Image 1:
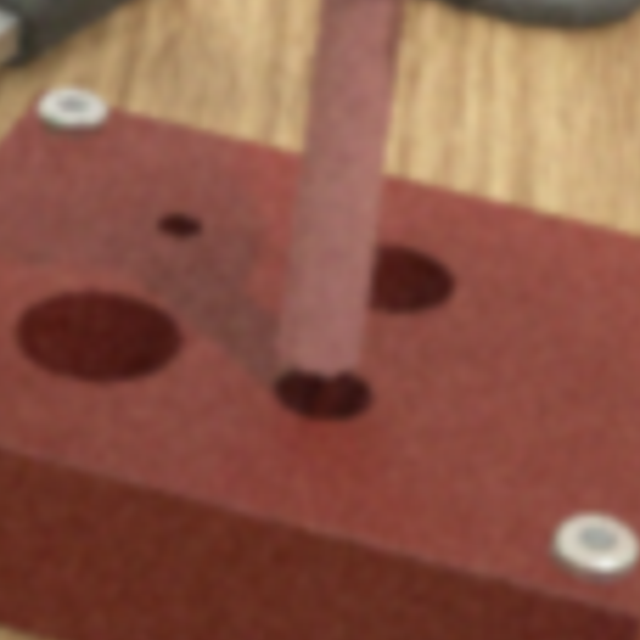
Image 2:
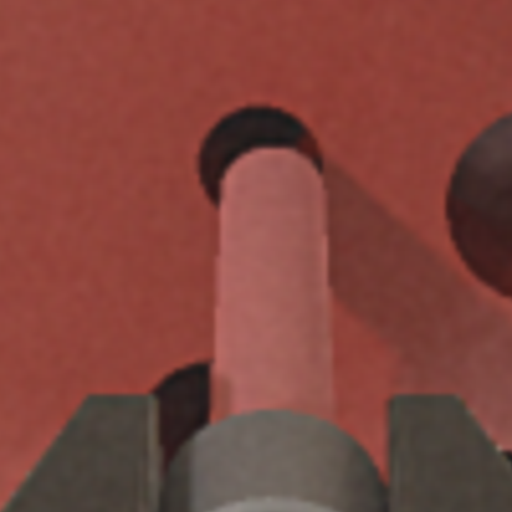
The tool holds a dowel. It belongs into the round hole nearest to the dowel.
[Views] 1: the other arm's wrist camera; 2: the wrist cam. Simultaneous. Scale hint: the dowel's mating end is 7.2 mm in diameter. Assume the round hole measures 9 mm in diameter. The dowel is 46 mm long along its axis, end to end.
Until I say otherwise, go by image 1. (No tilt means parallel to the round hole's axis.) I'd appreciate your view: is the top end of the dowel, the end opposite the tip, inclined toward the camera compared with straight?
No

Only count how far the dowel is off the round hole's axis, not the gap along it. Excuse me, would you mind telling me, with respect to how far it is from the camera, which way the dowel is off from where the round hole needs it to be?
Too far from the camera

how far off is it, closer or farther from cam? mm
farther, 1 mm

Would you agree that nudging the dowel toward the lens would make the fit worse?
No

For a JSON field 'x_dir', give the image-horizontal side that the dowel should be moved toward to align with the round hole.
right

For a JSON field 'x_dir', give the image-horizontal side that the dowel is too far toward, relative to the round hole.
left
